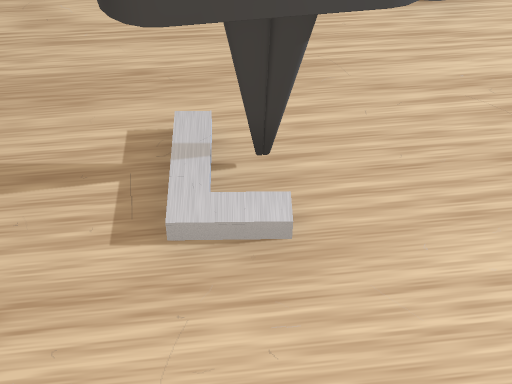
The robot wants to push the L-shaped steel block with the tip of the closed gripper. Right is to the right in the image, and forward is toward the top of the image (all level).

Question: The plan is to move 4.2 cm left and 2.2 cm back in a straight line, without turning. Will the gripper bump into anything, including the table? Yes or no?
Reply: Yes
